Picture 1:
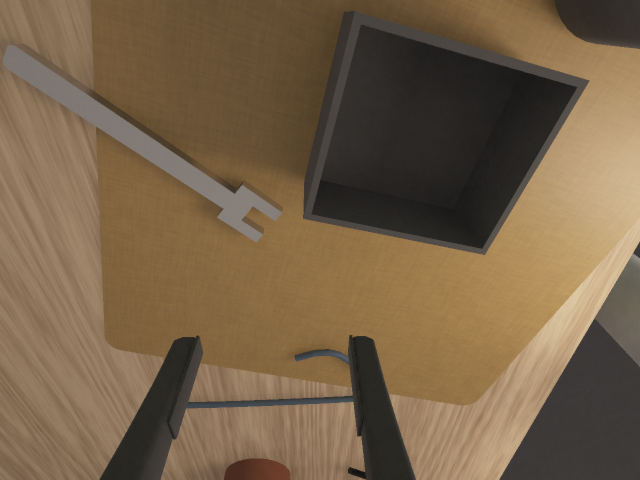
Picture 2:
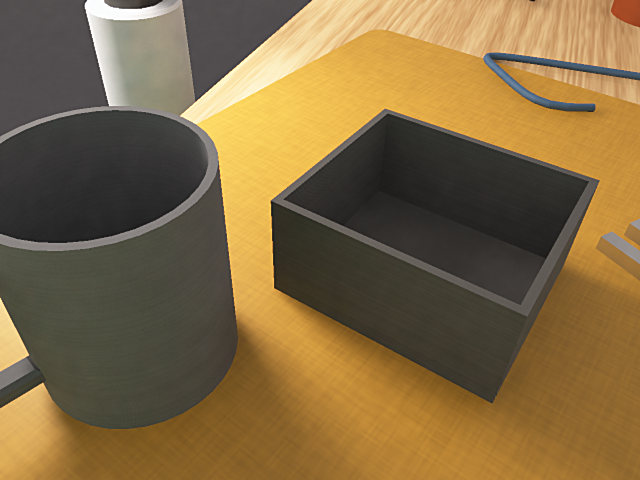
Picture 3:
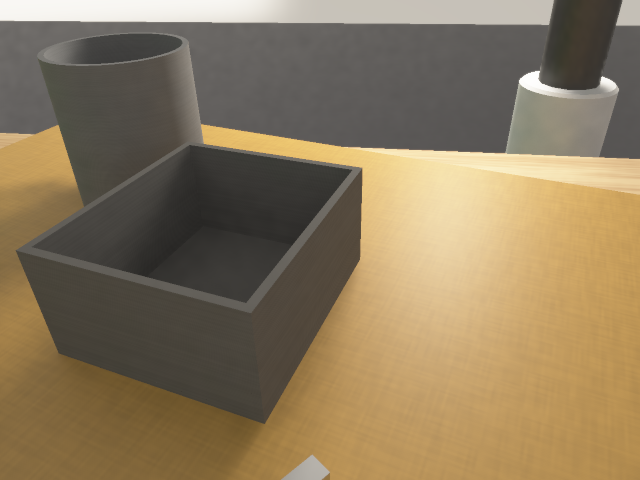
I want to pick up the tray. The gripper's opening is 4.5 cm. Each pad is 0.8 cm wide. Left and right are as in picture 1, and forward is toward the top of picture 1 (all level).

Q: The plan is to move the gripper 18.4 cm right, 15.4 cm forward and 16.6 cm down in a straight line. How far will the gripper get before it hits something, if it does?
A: About 18.3 cm
